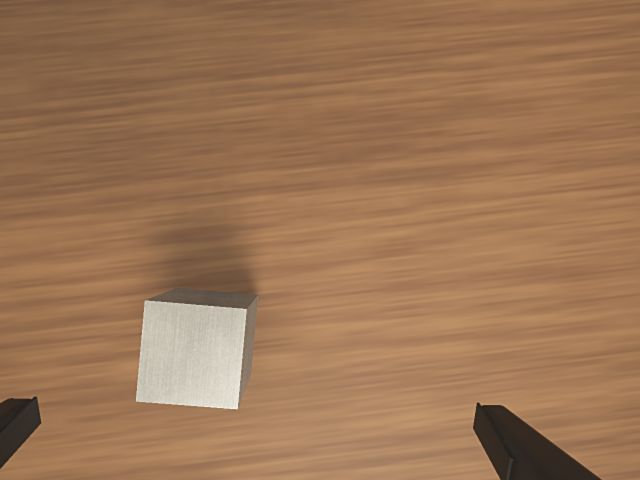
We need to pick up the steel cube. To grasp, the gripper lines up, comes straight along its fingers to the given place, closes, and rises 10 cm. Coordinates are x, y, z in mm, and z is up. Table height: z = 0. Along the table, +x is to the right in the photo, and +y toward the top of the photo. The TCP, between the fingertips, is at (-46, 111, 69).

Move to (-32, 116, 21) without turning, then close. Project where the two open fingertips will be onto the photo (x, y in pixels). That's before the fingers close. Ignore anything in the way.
(162, 340) and (459, 345)

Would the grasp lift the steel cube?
No
